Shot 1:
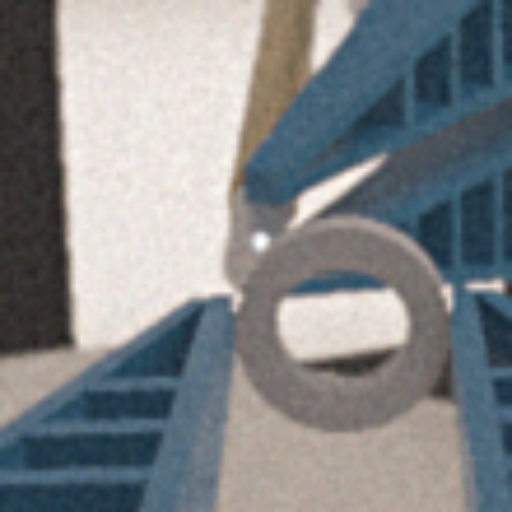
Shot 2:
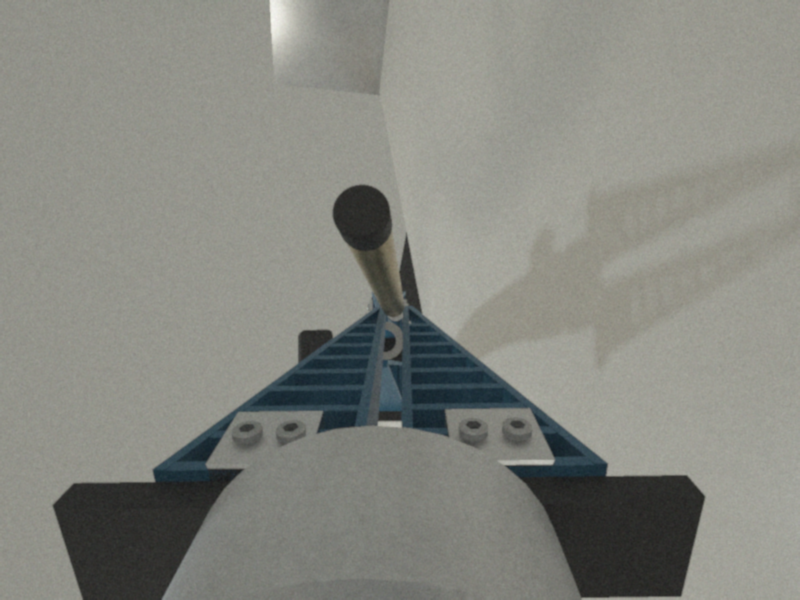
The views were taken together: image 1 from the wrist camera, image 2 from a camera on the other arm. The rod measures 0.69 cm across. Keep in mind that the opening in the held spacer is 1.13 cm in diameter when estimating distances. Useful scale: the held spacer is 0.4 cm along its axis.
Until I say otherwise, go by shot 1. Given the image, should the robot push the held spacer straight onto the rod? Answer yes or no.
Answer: No. Tilt the held spacer's tail end 5° away from the viewer, pivoting on its leading end. Move the held spacer 9 mm to the left and 8 mm away from the viewer. Then slide it straight on.

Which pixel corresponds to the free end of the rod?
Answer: (253,269)

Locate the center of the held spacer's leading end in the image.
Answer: (343,317)

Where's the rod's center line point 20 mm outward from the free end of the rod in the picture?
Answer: (242,344)

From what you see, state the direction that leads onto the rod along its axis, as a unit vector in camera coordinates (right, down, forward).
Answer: [0.01, -0.34, 0.94]

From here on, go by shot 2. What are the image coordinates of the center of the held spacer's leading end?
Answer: (385,340)

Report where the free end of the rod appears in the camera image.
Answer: (395,313)

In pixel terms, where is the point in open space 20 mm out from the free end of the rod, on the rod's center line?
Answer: (397,318)

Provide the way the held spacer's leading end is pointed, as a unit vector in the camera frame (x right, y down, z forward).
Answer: [0.07, -0.13, -0.99]

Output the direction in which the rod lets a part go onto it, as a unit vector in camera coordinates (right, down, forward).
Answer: [-0.02, -0.15, -0.99]

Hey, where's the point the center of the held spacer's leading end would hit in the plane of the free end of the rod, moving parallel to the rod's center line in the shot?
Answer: (380,336)

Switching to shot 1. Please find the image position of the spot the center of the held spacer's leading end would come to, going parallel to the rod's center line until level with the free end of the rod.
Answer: (346,207)
